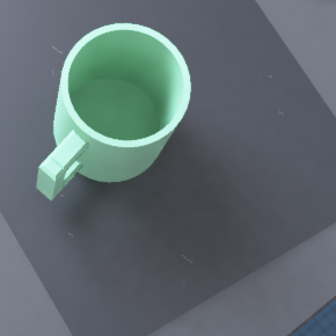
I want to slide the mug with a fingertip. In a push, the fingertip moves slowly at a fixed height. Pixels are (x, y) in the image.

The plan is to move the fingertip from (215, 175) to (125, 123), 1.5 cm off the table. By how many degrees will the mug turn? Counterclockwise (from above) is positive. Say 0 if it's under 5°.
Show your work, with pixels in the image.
In the image, it goes mostly left.
The center of mass is at (108, 118). Projected to the push's height, it's at (104, 128).
The push's line passes above the center of mass.
Pushing left, above the center of mass, turns it counterclockwise.
Answer: 35
